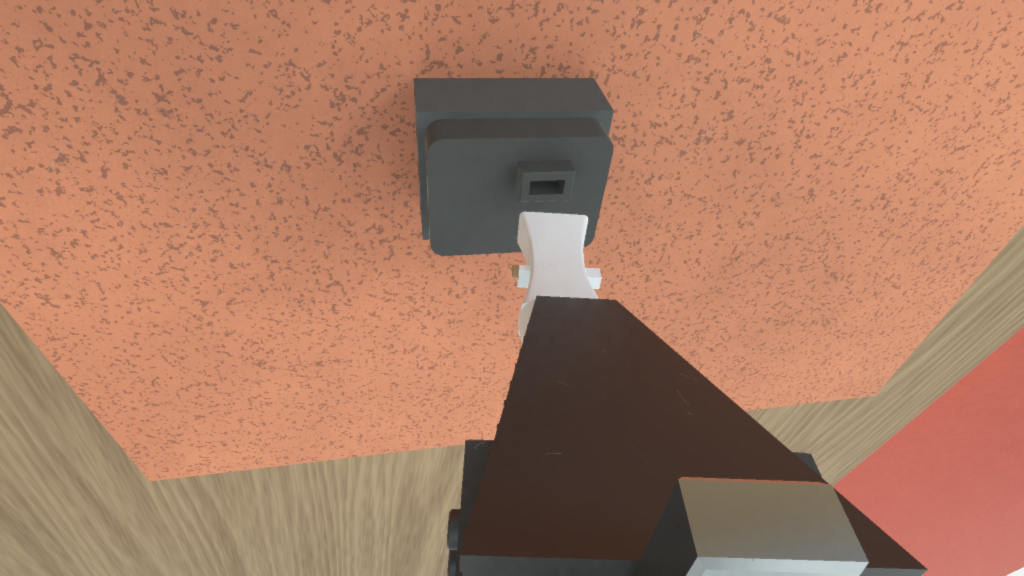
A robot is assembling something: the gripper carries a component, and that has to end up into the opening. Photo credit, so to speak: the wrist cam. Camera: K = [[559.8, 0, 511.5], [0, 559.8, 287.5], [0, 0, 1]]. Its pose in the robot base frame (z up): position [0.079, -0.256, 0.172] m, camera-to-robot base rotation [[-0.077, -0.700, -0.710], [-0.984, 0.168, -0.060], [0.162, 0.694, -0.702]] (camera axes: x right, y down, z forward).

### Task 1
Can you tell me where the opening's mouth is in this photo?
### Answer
(546, 187)
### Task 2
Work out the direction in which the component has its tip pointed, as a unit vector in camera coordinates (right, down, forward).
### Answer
[0.00, -0.64, 0.77]
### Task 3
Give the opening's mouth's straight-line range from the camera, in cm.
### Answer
16.4 cm
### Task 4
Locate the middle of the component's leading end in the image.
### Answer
(550, 217)
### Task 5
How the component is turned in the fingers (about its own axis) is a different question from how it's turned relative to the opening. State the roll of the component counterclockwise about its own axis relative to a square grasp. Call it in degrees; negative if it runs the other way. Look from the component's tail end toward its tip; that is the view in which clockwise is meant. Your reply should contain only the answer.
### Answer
0
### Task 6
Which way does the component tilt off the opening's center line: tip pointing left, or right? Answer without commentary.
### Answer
right
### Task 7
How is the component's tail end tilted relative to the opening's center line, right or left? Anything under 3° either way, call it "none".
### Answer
left
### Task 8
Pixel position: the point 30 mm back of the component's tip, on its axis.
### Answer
(557, 286)
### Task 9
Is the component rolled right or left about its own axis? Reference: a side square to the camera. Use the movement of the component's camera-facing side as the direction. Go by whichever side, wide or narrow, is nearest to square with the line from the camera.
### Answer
right
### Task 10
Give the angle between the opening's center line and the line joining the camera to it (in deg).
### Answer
37°
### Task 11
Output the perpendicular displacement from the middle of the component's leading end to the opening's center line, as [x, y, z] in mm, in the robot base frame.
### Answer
[4.1, -0.8, 0.0]
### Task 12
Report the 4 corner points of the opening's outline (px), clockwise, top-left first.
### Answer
(530, 181), (565, 179), (563, 193), (528, 195)
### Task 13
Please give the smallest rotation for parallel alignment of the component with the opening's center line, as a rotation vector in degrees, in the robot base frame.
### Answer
[9, -5, 0]
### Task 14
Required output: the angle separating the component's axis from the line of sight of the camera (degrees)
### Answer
33°
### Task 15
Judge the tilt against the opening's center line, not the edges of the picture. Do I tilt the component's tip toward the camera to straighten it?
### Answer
Yes.
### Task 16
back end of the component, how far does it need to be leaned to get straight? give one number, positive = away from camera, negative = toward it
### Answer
+7°
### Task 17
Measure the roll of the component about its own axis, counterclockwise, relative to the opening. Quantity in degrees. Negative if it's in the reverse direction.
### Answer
0
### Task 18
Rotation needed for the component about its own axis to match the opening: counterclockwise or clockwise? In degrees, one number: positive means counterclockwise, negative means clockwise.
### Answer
0
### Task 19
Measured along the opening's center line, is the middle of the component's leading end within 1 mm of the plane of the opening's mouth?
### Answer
no
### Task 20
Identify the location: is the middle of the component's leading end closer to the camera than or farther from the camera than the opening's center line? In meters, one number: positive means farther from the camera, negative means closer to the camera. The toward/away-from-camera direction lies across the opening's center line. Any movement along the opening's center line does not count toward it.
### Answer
0.004
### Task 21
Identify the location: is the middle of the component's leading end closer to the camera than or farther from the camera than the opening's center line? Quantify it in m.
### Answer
farther, 0.004 m
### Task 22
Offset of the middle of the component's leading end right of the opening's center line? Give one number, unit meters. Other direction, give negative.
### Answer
-0.002
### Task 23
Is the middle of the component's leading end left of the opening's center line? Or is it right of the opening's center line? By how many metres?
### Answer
left, 0.002 m
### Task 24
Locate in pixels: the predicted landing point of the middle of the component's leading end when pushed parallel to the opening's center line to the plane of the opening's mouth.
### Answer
(544, 199)
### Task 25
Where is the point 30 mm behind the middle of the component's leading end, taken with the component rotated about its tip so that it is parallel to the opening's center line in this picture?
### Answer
(576, 292)
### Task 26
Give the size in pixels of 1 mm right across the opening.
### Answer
3.5
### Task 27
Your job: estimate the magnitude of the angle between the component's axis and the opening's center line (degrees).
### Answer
10°
